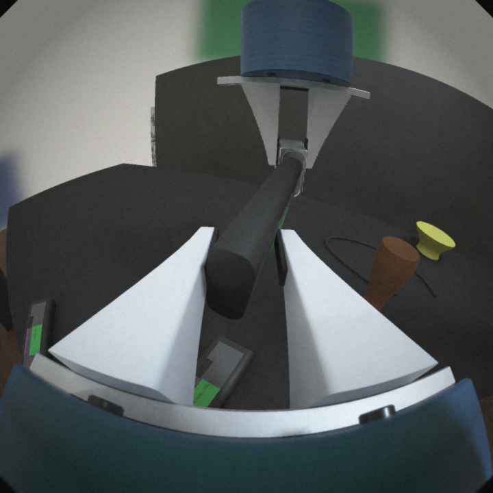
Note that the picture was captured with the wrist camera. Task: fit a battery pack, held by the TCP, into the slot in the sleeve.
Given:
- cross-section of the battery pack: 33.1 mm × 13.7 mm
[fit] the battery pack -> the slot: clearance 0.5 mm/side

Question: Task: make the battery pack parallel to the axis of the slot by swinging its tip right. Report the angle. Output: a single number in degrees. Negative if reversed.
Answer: -14
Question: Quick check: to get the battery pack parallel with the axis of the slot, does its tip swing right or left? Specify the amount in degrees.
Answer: 14 degrees left
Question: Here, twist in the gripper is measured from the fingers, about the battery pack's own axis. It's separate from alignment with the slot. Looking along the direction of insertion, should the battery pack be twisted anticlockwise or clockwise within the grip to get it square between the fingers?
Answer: anticlockwise
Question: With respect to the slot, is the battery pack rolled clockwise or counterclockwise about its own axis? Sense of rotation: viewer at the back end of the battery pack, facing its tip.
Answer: Clockwise
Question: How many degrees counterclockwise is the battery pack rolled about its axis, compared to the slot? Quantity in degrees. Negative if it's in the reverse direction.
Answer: -8
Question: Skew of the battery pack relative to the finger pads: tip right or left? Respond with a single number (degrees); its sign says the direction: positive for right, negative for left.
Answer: 19
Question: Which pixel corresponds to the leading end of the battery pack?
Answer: (287, 181)
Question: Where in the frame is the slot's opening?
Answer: (291, 174)
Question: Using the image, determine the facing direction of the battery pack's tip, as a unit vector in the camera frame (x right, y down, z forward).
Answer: [0.35, -0.59, 0.72]
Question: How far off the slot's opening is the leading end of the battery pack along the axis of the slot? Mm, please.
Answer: 14.2 mm
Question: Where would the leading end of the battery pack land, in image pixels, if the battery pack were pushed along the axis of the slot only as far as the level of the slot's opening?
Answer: (286, 174)
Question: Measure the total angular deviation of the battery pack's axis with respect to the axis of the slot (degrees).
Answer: 14
